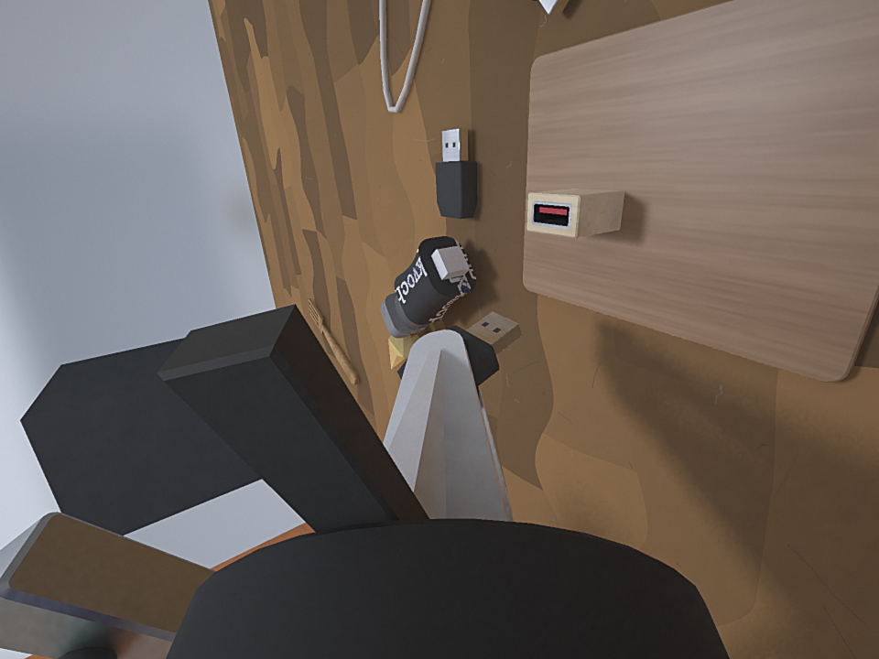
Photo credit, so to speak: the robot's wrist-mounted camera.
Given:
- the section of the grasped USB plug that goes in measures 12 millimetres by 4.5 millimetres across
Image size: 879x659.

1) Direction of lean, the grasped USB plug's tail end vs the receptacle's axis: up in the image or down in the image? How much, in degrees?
19 degrees down

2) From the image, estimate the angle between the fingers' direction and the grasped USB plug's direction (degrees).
54

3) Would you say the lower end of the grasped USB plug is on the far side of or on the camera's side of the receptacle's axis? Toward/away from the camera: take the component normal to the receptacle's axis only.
Far side

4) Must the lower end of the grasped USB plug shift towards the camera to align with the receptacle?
Yes

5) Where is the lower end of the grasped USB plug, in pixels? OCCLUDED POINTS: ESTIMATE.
[507, 322]

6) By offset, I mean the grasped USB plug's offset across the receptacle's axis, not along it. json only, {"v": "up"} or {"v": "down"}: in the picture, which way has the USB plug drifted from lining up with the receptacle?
{"v": "down"}

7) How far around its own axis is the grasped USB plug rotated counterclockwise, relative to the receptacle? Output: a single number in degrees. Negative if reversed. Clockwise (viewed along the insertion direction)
-1

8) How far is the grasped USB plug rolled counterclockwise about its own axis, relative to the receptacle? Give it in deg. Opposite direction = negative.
-1

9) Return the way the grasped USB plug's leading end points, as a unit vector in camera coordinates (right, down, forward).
[0.77, -0.54, 0.33]

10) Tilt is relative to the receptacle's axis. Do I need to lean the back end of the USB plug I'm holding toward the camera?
Yes.

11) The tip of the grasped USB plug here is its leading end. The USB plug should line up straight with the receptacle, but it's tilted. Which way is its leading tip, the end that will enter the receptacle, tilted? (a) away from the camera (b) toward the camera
b

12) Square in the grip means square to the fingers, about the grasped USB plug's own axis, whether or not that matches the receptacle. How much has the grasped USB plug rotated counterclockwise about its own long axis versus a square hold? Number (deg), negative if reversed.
+3

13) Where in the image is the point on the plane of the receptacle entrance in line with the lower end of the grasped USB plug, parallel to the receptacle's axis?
[534, 314]

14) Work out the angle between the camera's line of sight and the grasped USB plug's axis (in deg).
64

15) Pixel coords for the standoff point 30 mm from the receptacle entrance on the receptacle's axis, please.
[462, 226]

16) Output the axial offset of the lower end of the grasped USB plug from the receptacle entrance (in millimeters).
11.2

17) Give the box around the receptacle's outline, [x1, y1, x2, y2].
[533, 203, 569, 226]
